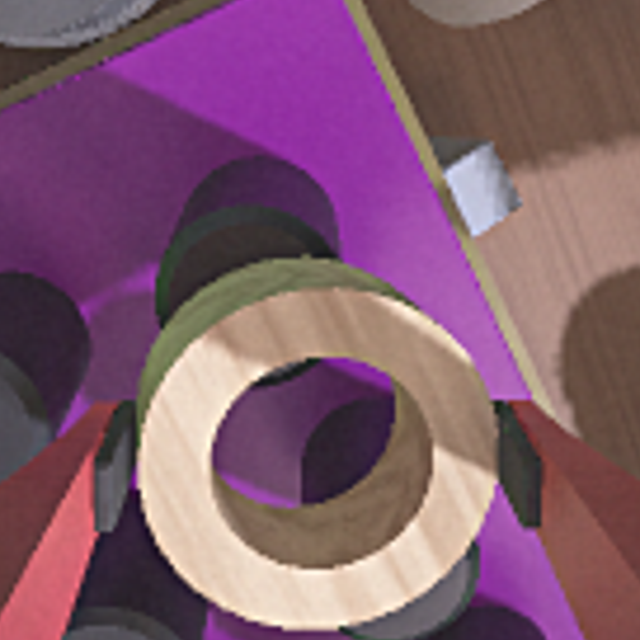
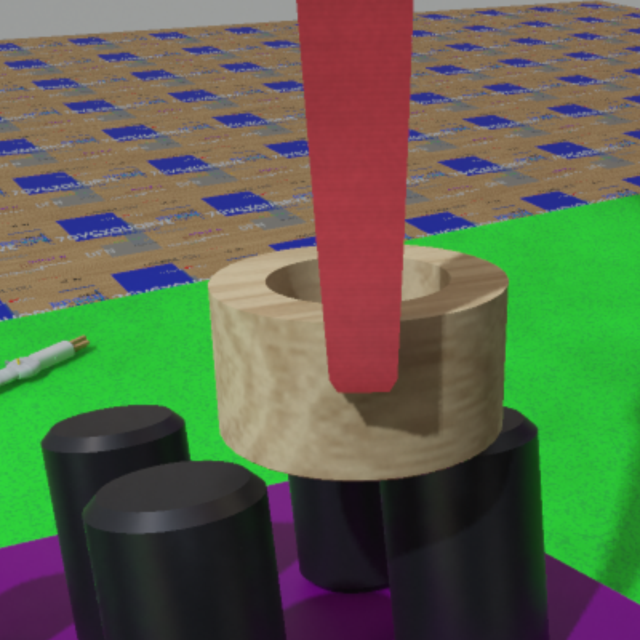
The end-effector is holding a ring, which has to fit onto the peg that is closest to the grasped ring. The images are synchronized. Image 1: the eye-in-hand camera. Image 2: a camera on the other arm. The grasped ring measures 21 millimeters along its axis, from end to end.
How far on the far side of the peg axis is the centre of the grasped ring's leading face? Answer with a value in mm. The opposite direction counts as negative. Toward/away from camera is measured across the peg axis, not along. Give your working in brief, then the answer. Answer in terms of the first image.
The first image: leading end at (297, 414), peg at (249, 302)
The second image: leading end at (360, 418), peg at (455, 421)
Let g be the gap along the axis, d the offset away from the first image's camera, and s the offset to the right in the first image
s ≈ 7.0 mm
In the first image it looks 13.3 mm out along the axis: 0.28 g + 0.96 d - 0.07 s = 13.3
In the second image it looks 1.4 mm out along the axis: 0.96 g - 0.27 s = 1.4
Solving: g = 3.4 mm, d = 13.4 mm
Answer: 13.4

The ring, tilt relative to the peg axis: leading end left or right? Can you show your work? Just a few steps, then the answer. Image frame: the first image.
Leading end at (297, 414)
20 mm back along its center line: (321, 462)
If it were straight, that would be at (296, 476)
The difference has a component of 23.6 px right
At about 8.9 px/mm, that's 23.6 / 8.9 = 2.7 mm
Its rear end leans asin(2.7 / 20) = 8° that way, so its leading end points left
Answer: Left

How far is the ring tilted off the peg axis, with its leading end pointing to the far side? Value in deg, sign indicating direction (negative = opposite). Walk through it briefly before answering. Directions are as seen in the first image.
Leading end at (297, 414)
20 mm back along its center line: (321, 462)
If it were straight, that would be at (296, 476)
The difference has a component of 14.6 px to the near side
At about 8.02 px/mm, that's 14.6 / 8.02 = 1.8 mm
Its rear end leans asin(1.8 / 20) = 5° that way, so its leading end points to the far side
Answer: 5
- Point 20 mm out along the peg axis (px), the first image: (242, 352)
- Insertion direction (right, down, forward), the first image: [0.01, -0.08, 1.00]
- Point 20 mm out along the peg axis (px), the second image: (445, 290)
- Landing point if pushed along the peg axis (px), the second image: (363, 440)
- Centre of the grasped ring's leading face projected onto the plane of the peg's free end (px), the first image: (297, 405)
